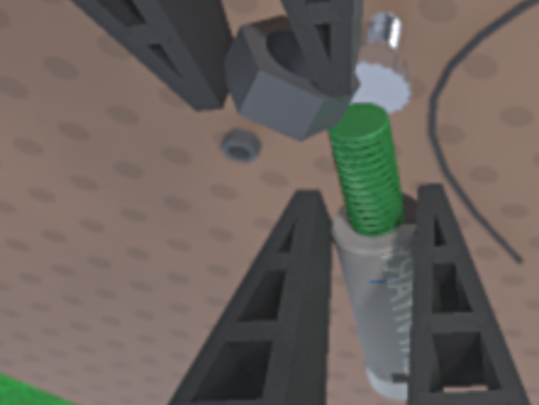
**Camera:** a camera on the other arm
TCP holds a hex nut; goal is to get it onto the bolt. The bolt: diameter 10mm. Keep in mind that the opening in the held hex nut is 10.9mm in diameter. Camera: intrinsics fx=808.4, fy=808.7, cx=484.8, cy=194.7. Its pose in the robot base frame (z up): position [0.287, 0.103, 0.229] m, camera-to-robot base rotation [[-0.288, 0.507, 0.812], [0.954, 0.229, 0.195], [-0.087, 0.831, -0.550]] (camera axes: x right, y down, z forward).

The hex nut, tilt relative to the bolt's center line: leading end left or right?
Left
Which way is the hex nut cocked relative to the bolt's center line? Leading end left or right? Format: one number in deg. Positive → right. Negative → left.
-33
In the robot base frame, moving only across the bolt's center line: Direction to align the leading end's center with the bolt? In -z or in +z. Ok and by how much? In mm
-z, 2.1 mm
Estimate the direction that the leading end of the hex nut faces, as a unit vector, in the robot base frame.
[0.92, -0.23, 0.30]
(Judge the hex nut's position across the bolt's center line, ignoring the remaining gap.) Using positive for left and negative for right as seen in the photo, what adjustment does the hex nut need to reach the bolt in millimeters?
-10.5 mm
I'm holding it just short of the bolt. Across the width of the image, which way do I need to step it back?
To the right.
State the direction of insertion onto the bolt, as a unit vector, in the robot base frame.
[0.91, 0.35, 0.24]
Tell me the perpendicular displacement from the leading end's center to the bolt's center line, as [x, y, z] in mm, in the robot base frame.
[-3.3, 9.9, -2.1]
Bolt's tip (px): x=357, y=119
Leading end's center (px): x=279, y=99
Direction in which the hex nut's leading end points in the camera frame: [-0.51, 0.67, 0.54]
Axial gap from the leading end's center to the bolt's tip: 5.1 mm
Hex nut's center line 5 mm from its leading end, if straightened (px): x=272, y=70
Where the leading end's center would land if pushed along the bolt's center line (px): x=287, y=126
